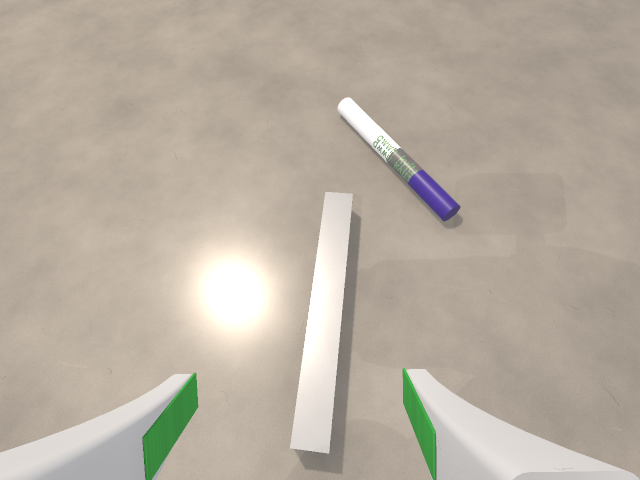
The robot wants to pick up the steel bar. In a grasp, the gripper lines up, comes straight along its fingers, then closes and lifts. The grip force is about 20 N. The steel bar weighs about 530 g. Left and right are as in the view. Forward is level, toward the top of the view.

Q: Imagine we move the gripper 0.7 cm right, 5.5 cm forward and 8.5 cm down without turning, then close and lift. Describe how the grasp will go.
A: The fingers miss it, and close on air.

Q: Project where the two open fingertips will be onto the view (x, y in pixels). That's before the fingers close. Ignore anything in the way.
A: [271, 310] and [380, 307]

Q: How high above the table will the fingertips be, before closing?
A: 2.8 cm

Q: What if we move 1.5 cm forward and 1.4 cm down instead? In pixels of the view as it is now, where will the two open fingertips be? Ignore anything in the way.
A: [216, 350] and [391, 346]

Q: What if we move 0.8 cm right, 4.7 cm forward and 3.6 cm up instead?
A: [211, 200] and [431, 193]

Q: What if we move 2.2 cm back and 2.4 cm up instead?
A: [148, 477] and [430, 473]

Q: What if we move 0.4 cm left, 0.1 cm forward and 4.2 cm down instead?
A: [221, 401] and [377, 398]

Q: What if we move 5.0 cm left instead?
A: [40, 390] and [241, 386]

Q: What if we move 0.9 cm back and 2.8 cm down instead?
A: [217, 428] and [392, 425]

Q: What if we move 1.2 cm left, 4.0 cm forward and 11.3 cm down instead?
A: [246, 349] and [347, 347]

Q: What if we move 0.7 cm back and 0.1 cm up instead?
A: [191, 413] and [405, 409]
